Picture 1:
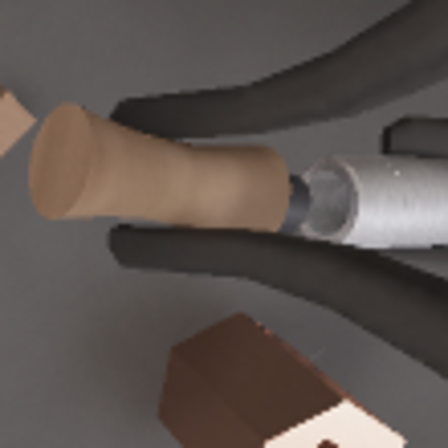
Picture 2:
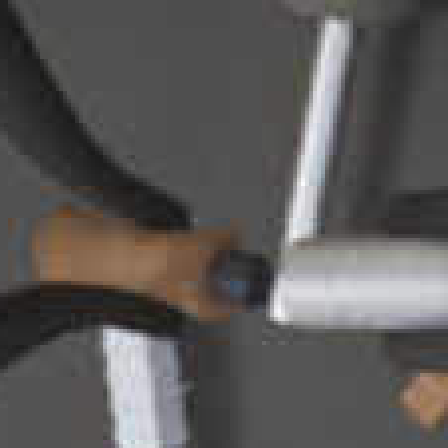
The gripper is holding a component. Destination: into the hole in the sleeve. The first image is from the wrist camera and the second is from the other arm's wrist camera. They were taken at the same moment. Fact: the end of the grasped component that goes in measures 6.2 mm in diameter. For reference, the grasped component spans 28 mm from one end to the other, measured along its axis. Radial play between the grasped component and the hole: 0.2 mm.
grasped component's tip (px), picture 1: [289, 204]
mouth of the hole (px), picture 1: [325, 204]
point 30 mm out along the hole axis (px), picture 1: [79, 209]
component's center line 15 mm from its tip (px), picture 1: [169, 182]
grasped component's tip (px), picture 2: [258, 282]
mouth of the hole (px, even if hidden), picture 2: [297, 282]
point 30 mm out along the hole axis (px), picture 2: [71, 282]
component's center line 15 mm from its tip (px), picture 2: [147, 262]
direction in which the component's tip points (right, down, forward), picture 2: [0.84, 0.17, -0.52]
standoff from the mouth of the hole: 5 mm
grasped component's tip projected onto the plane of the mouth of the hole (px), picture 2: [297, 282]
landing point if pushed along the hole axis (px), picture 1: [324, 203]
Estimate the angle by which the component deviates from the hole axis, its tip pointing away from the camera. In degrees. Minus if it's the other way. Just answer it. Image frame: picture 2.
-2
